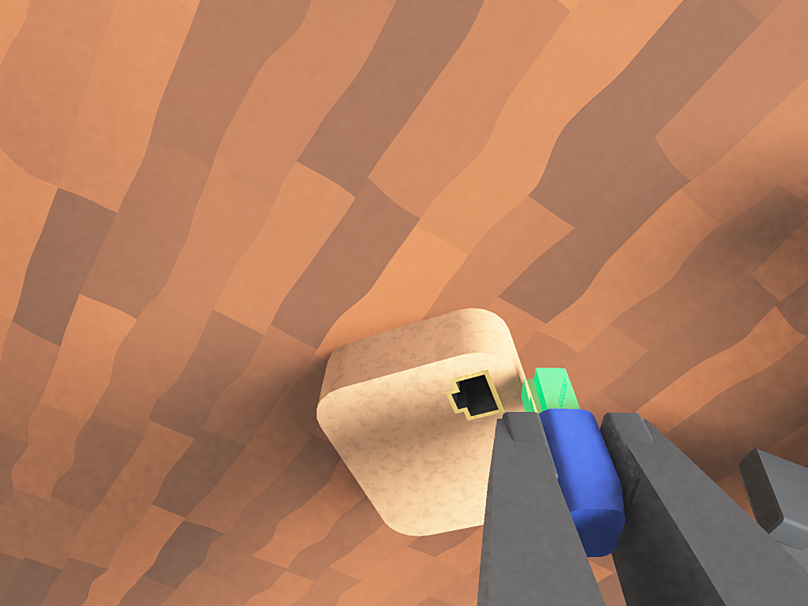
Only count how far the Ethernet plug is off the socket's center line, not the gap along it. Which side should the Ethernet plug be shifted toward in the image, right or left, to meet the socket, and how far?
Left, 16 mm
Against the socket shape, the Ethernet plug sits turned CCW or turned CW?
CW
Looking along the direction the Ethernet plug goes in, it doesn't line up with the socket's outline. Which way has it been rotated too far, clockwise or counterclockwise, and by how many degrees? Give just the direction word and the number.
clockwise 22
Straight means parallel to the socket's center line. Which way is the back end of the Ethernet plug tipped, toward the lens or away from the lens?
Toward the lens
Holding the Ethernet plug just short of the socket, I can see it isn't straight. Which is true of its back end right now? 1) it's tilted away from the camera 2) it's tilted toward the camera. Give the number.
2
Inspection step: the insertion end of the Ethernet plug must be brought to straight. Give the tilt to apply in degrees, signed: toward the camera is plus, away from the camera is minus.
3°
